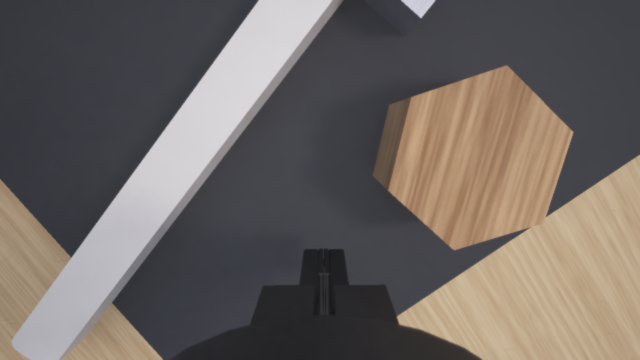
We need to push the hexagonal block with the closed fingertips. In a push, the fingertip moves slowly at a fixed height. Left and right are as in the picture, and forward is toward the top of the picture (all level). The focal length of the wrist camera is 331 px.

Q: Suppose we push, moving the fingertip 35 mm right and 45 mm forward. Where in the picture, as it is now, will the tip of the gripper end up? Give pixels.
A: [403, 170]

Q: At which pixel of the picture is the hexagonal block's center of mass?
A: [457, 157]

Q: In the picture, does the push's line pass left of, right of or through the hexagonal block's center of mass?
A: Left of it

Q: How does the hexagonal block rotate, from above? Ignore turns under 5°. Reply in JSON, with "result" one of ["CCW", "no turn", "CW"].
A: {"result": "CW"}
